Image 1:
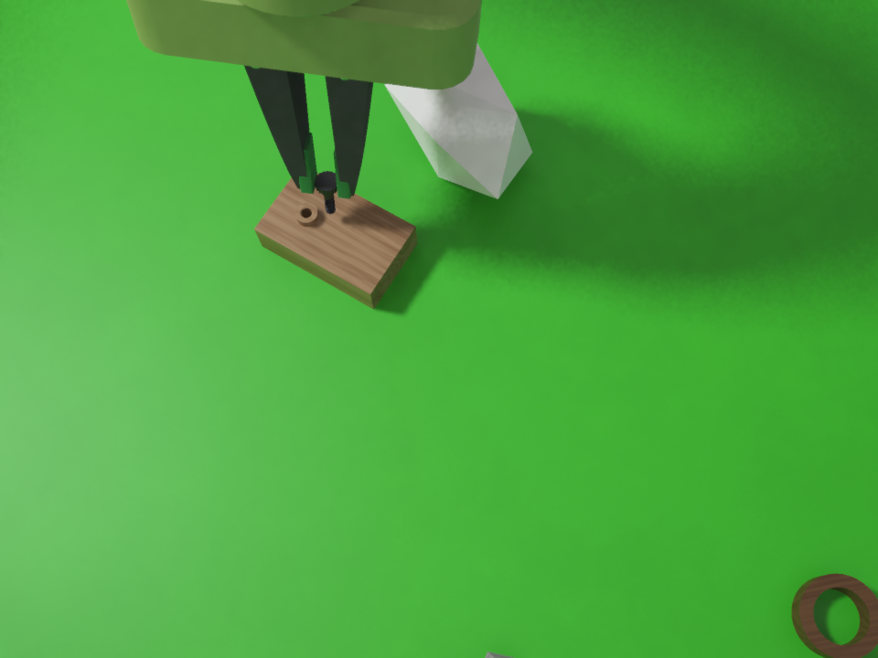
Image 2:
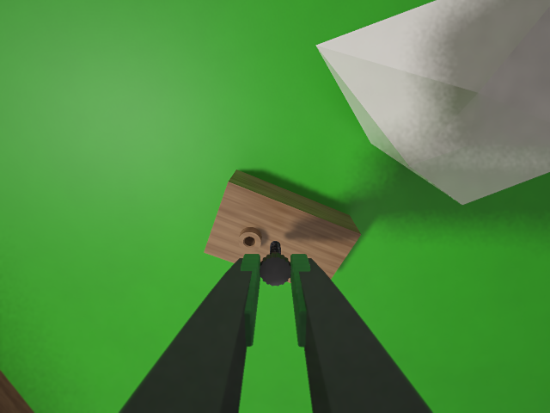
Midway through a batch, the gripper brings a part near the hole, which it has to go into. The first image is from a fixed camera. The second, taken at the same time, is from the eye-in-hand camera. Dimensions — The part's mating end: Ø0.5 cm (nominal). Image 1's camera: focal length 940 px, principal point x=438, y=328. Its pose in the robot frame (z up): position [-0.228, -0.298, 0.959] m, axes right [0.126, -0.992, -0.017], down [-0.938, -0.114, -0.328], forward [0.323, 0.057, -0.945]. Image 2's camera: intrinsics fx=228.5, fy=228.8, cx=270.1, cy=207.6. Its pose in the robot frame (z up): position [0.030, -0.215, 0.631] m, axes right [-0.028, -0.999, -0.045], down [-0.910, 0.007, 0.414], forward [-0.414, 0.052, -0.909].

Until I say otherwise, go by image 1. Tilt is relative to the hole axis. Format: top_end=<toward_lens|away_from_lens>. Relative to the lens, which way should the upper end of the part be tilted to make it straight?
top_end=toward_lens
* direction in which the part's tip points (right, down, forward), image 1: [-0.03, 0.48, 0.88]
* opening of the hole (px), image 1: x=306, y=212
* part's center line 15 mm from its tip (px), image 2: x=275, y=260
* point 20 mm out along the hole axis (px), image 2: x=243, y=269
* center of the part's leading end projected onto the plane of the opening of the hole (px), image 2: x=275, y=240
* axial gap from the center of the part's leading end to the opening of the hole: 4.1 mm
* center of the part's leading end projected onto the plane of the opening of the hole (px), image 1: x=331, y=213
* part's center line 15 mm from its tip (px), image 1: x=328, y=191
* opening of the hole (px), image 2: x=249, y=242
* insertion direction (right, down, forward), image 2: [0.04, -0.41, 0.91]
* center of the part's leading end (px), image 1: x=330, y=210
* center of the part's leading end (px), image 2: x=275, y=245
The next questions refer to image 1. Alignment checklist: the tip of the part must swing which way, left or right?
right
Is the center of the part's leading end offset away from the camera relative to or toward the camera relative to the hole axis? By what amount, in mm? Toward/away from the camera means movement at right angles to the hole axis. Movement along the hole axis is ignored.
4.7 mm toward
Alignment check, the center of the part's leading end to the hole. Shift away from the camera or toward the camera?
away
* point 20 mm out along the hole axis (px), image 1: x=300, y=194
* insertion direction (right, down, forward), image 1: [0.02, 0.33, 0.94]
